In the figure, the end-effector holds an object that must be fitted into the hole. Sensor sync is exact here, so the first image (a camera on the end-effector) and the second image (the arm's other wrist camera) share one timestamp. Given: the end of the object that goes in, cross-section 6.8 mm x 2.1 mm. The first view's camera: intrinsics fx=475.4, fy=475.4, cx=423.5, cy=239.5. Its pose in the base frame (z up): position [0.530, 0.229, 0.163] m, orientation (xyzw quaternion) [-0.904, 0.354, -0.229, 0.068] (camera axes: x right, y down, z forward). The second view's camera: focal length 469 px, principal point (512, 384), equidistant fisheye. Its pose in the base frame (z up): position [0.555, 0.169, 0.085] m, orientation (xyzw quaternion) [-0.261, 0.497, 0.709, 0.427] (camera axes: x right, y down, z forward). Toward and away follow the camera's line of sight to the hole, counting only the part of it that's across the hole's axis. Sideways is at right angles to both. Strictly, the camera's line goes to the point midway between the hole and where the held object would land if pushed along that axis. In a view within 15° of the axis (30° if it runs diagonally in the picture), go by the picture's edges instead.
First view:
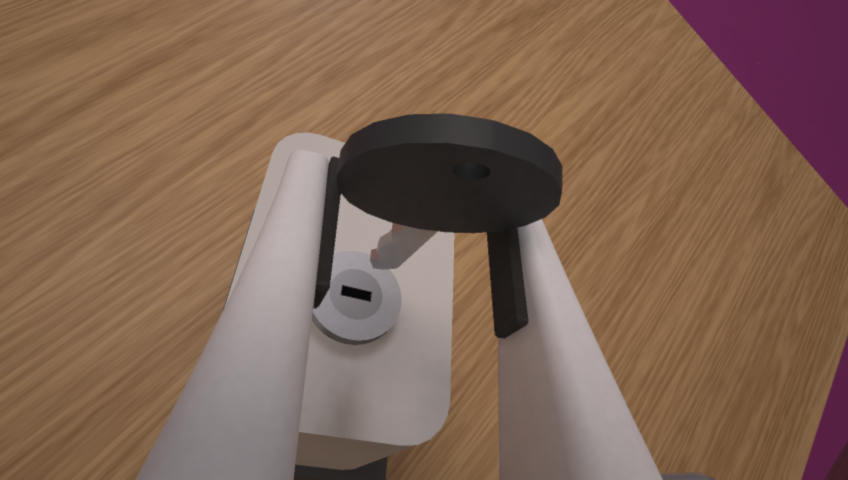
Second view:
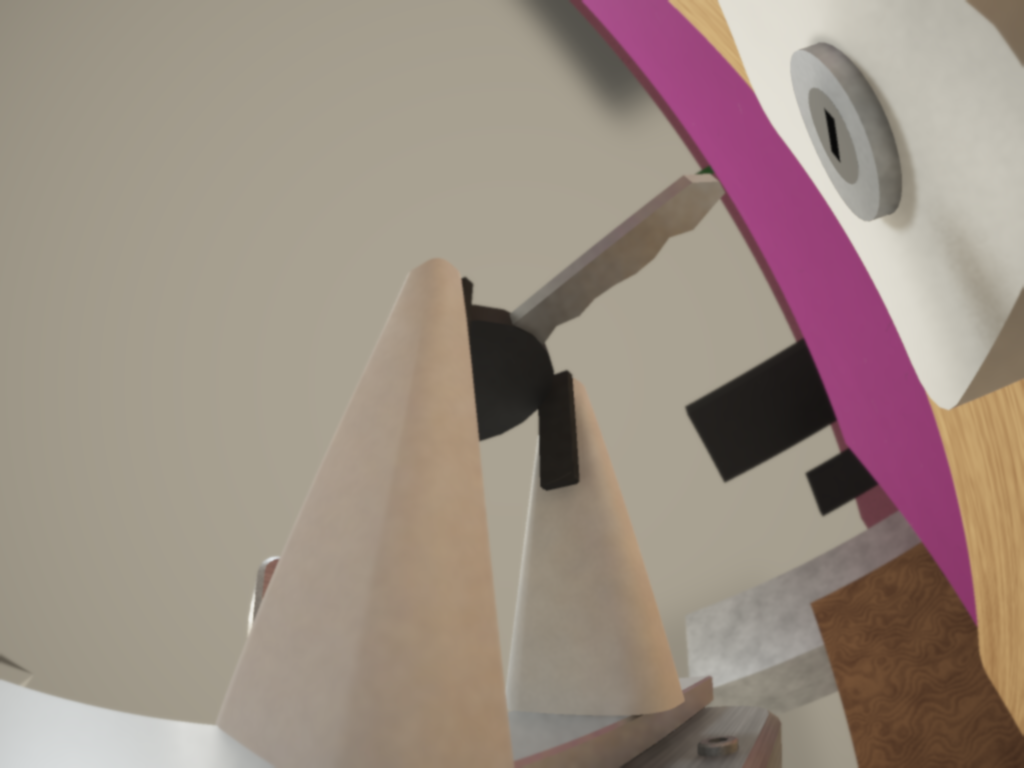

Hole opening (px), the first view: (356, 293)
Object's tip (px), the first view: (378, 264)
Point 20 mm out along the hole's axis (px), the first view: (384, 254)
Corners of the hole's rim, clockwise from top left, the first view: (342, 284), (371, 291), (370, 302), (340, 295)
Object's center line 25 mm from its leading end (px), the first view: (408, 229)
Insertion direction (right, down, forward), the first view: [-0.39, 0.48, 0.79]
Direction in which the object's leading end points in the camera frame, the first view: [-0.28, 0.26, 0.93]
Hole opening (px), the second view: (833, 135)
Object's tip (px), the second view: (717, 183)
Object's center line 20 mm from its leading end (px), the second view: (594, 278)
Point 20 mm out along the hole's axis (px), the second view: (693, 189)
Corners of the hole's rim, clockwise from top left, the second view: (824, 107), (834, 118), (841, 163), (831, 151)
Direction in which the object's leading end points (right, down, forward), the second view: [0.73, -0.55, -0.40]
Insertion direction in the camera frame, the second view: [0.82, -0.30, -0.49]
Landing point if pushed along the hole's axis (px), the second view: (835, 138)
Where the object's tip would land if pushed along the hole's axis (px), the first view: (356, 295)
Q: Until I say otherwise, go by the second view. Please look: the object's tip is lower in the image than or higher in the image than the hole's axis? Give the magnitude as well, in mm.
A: 0.4 mm lower
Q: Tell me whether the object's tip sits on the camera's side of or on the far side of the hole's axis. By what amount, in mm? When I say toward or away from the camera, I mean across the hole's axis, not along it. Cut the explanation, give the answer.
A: 0.5 mm to the camera's side
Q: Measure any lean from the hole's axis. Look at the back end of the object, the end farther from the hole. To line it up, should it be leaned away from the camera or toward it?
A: Away
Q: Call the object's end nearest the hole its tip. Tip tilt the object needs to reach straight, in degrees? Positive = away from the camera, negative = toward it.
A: -8.2°
